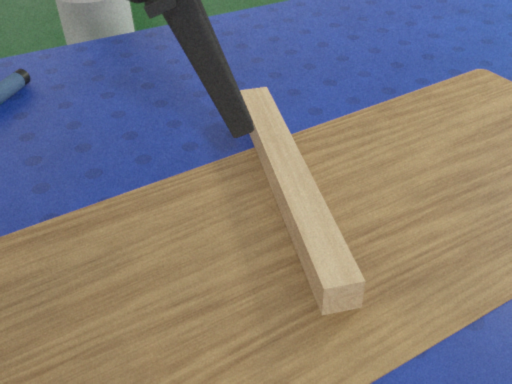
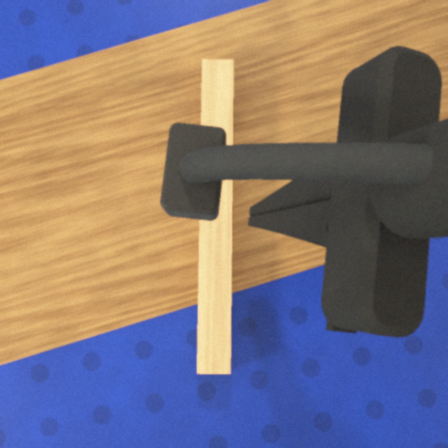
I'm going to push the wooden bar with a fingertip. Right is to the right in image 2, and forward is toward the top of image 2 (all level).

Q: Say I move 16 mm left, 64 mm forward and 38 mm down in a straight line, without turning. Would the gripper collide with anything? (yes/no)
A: yes
